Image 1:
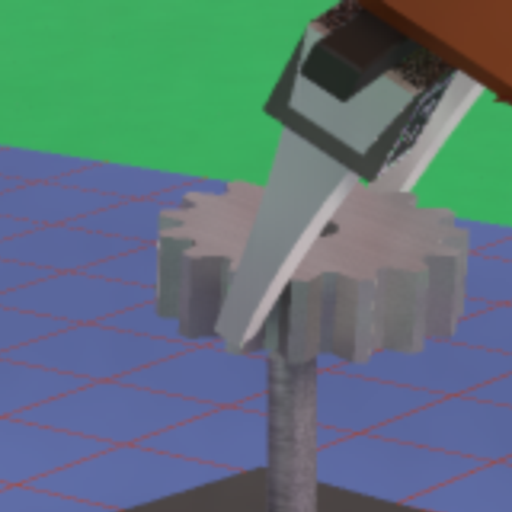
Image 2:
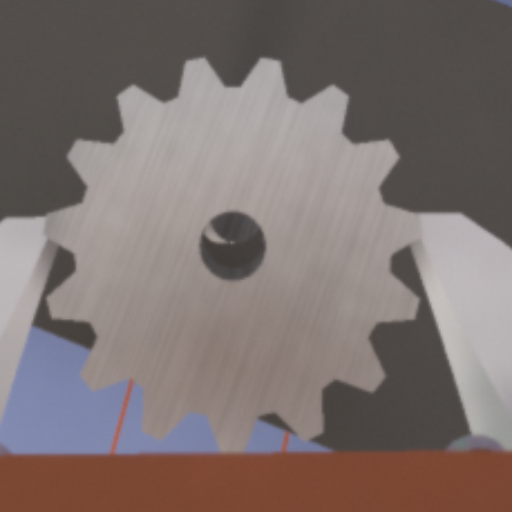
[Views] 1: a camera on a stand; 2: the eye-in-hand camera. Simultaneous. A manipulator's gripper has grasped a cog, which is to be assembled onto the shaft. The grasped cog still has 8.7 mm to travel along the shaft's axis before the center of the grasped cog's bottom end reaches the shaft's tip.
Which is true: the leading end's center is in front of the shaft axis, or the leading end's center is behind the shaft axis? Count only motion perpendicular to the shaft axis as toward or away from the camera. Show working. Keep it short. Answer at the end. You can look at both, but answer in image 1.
Leading end at (307, 307), shaft at (291, 354)
Gap along the axis ≈ 8.7 mm
Pushed straight on, it lands at (308, 358)
Its miss has a component of 3.4 px toward the viewer
Scale that way ≈ 1.59 px/mm
Offset = 3.4 / 1.59 = 2.1 mm
=> in front
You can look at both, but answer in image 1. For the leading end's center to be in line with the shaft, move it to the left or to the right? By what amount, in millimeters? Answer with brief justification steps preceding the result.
Leading end at (307, 307), shaft at (291, 354)
Gap along the axis ≈ 8.7 mm
Pushed straight on, it lands at (308, 358)
Its miss has a component of 16.1 px to the right
Scale that way ≈ 5.93 px/mm
Offset = 16.1 / 5.93 = 2.7 mm
=> 2.7 mm left
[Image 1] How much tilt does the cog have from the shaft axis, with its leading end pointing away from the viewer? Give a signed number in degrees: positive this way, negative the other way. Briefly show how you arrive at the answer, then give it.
Leading end at (307, 307)
10 mm back along its center line: (311, 251)
If it were straight, that would be at (307, 249)
The difference has a component of 1.4 px toward the viewer
At about 1.46 px/mm, that's 1.4 / 1.46 = 1.0 mm
Its back end leans asin(1.0 / 10) = 6° that way, so its leading end points away from the viewer
=> 6
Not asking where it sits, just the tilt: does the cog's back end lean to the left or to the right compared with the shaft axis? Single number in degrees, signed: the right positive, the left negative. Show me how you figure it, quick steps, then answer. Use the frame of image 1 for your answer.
Leading end at (307, 307)
10 mm back along its center line: (311, 251)
If it were straight, that would be at (307, 249)
The difference has a component of 3.3 px to the right
At about 6.01 px/mm, that's 3.3 / 6.01 = 0.5 mm
Its back end leans asin(0.5 / 10) = 3° that way, so its leading end points to the left
=> 3
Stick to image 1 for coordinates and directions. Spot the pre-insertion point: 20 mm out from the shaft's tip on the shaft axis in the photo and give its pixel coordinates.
(291, 239)
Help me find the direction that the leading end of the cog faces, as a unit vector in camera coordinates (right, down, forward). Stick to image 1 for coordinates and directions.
[-0.02, 0.88, 0.47]
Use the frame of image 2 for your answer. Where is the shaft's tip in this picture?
(235, 215)
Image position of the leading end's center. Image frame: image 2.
(233, 236)
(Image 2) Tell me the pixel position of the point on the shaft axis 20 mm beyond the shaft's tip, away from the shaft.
(245, 211)
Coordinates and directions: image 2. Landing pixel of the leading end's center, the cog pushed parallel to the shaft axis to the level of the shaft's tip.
(230, 237)
